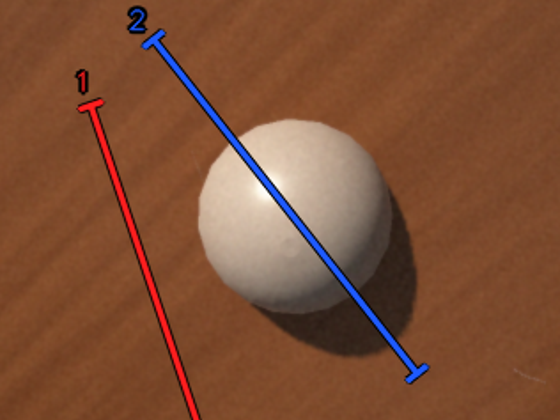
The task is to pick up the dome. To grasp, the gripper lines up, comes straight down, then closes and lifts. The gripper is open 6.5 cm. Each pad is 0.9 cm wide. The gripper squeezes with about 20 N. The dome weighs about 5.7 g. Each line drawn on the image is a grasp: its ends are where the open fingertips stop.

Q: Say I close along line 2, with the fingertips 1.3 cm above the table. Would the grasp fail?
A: Yes
